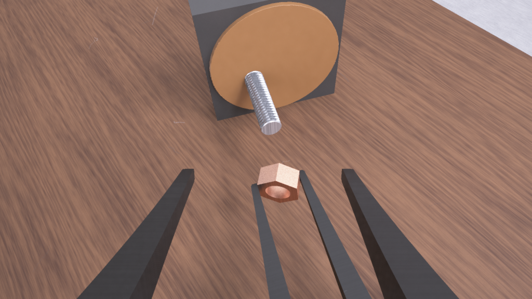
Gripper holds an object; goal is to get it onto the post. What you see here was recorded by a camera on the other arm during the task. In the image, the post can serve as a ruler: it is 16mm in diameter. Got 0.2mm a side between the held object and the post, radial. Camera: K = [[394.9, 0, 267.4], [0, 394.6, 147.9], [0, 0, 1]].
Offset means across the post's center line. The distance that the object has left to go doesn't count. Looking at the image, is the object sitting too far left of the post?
Yes
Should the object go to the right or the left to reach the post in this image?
The right
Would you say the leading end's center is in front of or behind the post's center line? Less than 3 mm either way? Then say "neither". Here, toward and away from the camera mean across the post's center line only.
neither
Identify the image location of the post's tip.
[271, 128]
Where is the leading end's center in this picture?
[281, 174]
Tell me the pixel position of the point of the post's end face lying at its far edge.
[273, 134]
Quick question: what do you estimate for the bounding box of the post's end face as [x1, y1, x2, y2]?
[261, 121, 280, 134]
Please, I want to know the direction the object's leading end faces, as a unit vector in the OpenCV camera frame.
[0.17, -0.81, 0.56]
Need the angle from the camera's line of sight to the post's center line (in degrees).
53°
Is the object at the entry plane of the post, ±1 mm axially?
no
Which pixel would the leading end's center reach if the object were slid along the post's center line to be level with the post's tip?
[265, 129]
